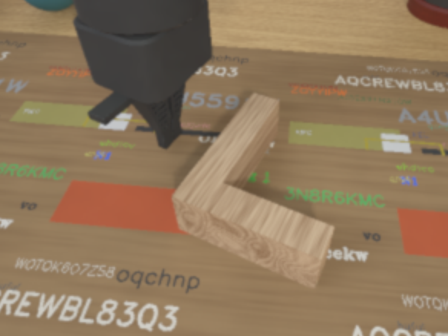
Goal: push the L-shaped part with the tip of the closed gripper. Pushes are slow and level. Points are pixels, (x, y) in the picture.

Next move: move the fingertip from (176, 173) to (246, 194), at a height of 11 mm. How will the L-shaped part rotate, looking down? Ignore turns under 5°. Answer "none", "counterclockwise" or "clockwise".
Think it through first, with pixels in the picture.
In the picture, it goes mostly right.
The center of mass is at (245, 187). Projected to the push's height, it's at (245, 193).
The push's line passes through the center of mass.
Pushing right, through the center of mass, slides it with almost no turn.
Answer: none
